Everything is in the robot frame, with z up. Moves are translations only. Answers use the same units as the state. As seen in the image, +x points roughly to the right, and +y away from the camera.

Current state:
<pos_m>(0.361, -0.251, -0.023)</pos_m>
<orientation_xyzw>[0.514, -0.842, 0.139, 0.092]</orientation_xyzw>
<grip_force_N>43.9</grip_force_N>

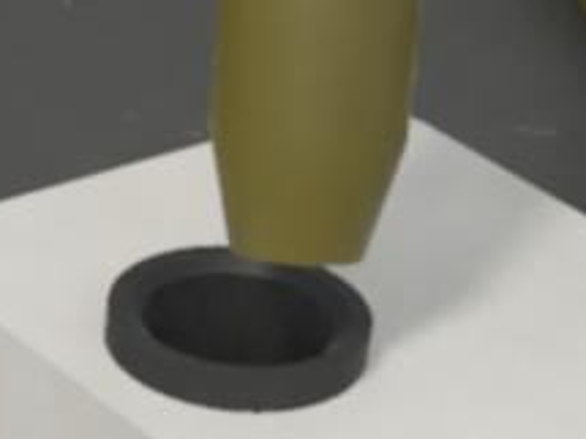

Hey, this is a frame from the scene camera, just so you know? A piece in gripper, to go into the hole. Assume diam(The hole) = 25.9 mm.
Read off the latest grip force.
43.9 N

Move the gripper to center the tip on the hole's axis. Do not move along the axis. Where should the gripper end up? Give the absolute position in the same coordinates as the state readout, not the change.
(0.355, -0.247, -0.023)

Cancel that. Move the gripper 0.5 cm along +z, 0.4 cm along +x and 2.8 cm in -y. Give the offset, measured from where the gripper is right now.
(0.004, -0.028, 0.005)
